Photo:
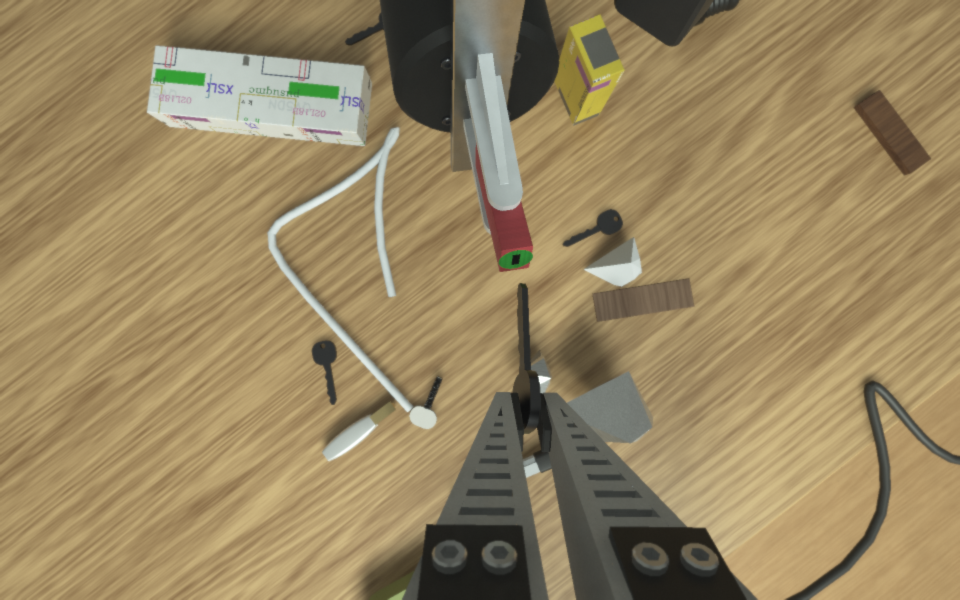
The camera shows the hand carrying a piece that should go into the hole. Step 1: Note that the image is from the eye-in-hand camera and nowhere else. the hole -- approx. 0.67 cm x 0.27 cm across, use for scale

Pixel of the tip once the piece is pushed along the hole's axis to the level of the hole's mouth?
(516, 261)

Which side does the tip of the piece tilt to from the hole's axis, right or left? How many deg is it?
11 deg right

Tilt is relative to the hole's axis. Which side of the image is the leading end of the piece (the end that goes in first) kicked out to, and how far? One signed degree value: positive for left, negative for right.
-11°

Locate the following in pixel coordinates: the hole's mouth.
(515, 259)

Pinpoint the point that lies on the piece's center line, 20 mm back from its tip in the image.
(523, 339)

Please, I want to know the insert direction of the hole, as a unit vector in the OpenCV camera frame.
[-0.18, -0.89, 0.43]

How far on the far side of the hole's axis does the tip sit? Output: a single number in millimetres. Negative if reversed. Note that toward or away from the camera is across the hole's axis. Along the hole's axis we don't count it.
+1.3

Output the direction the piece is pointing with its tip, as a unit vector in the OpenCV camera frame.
[0.01, -0.90, 0.43]

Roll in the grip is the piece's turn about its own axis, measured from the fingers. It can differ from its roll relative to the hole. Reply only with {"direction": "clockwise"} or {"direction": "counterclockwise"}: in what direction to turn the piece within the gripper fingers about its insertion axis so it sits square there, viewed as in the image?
{"direction": "counterclockwise"}

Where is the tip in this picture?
(521, 284)

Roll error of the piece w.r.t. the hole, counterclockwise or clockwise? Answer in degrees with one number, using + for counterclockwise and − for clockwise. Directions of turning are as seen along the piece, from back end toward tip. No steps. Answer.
-13

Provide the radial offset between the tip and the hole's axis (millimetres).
1.3
